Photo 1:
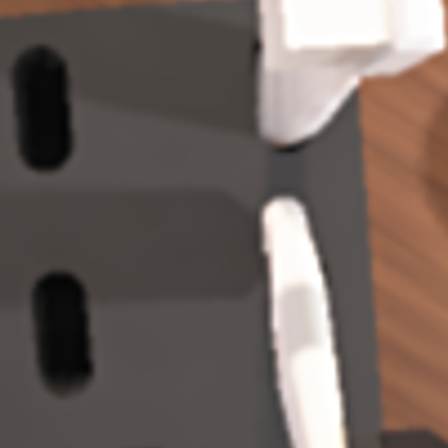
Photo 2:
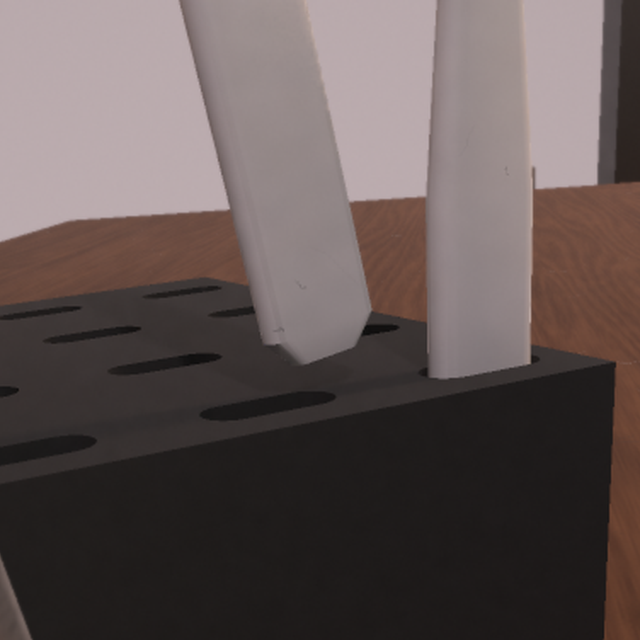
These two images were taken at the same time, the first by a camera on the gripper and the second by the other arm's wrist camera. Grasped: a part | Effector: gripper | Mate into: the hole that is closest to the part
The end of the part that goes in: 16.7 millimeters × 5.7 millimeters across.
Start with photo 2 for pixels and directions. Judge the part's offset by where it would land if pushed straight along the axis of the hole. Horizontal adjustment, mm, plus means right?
-7.9 mm

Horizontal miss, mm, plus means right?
7.9 mm

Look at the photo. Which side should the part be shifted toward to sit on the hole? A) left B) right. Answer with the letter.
A

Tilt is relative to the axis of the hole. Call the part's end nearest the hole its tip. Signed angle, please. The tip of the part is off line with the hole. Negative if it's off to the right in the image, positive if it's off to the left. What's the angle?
-10.1°

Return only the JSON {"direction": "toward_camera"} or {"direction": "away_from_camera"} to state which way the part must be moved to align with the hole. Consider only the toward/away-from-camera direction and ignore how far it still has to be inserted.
{"direction": "toward_camera"}
